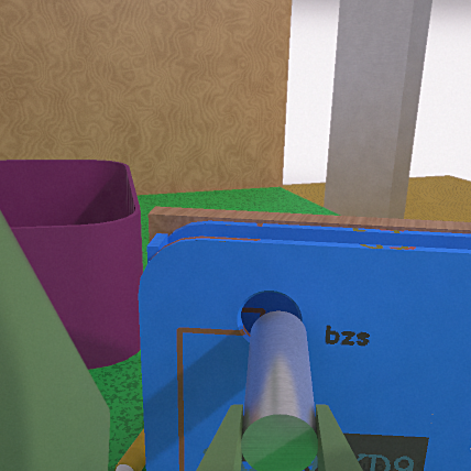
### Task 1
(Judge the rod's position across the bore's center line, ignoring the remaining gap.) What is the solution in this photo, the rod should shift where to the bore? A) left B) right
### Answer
A

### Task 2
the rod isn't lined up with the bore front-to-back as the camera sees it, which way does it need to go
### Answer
forward, toward the camera

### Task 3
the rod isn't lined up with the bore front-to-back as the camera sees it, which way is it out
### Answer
back, away from the camera

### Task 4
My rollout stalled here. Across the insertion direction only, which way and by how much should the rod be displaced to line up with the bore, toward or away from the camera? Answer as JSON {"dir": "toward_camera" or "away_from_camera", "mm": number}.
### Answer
{"dir": "toward_camera", "mm": 3}

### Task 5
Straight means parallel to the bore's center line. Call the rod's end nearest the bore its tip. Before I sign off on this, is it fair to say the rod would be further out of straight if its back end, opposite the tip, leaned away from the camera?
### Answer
Yes

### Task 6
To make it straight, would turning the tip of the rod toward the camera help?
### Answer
No
